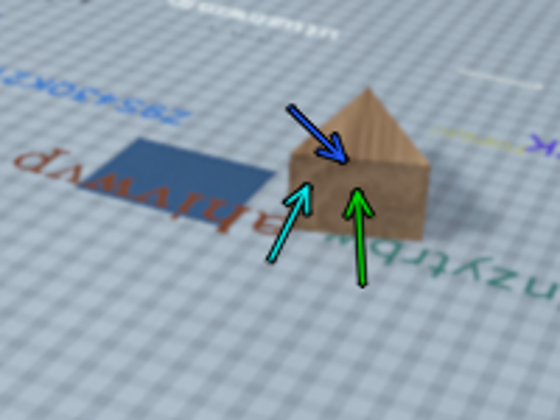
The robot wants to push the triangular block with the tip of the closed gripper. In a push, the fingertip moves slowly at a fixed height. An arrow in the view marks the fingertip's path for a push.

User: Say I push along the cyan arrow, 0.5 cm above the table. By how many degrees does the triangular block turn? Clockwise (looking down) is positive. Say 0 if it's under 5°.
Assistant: 48

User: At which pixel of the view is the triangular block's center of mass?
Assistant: [360, 171]

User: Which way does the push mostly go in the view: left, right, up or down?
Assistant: up

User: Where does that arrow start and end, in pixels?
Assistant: From [270, 259] to [306, 187]
